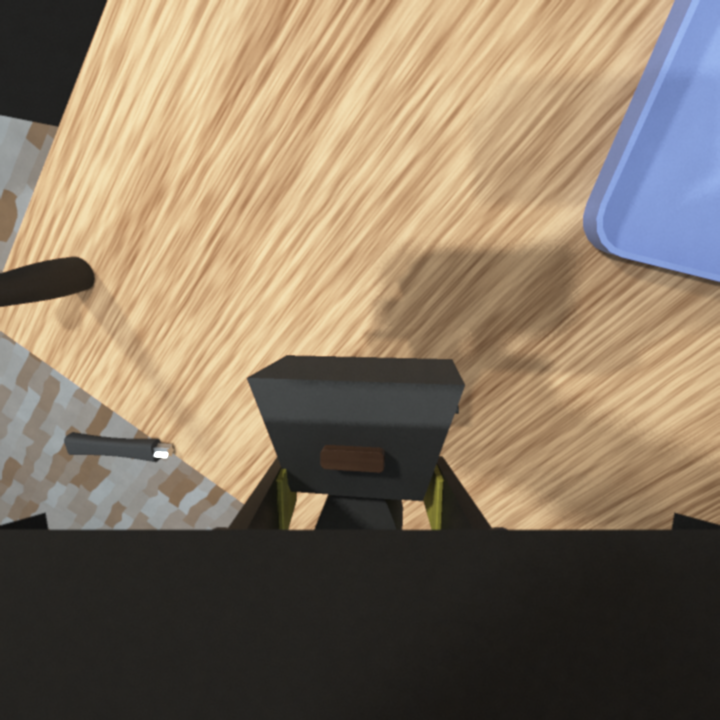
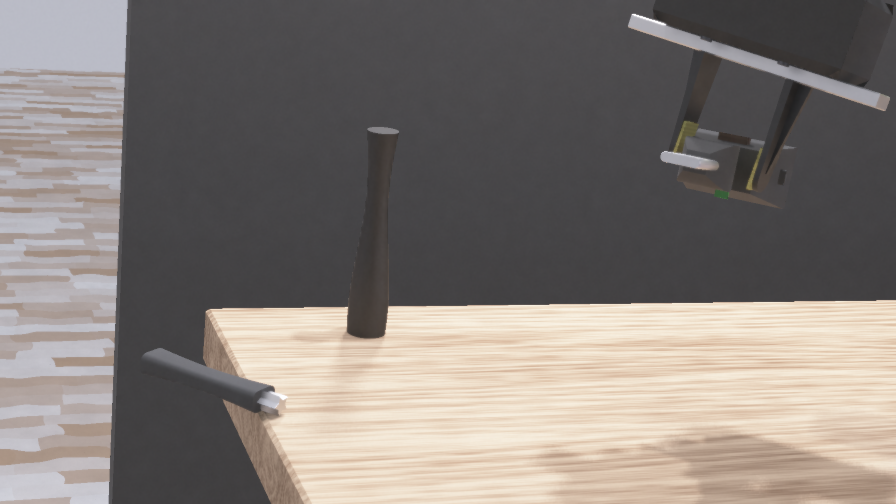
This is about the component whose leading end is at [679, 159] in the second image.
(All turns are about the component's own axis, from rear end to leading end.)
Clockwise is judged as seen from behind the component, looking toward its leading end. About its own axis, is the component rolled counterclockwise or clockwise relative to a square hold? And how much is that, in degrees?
clockwise, 7.7 degrees
